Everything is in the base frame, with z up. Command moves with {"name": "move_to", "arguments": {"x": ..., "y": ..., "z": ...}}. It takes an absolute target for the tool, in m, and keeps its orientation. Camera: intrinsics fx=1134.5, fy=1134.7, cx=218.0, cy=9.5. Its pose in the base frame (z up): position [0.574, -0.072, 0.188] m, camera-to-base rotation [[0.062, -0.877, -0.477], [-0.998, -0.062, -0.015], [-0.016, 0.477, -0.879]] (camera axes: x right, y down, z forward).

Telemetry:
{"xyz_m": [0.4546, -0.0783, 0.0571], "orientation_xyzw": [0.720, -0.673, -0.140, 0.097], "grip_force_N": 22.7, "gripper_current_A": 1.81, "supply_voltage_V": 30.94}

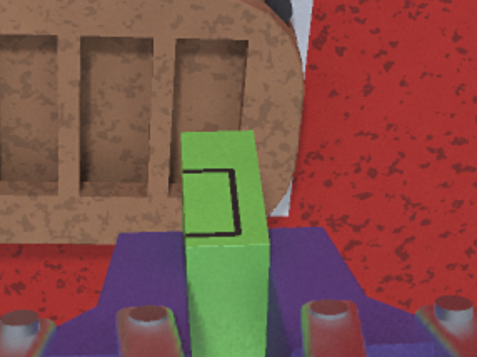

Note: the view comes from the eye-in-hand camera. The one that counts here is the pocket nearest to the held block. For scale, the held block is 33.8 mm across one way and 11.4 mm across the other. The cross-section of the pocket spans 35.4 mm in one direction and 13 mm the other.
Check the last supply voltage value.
30.94 V
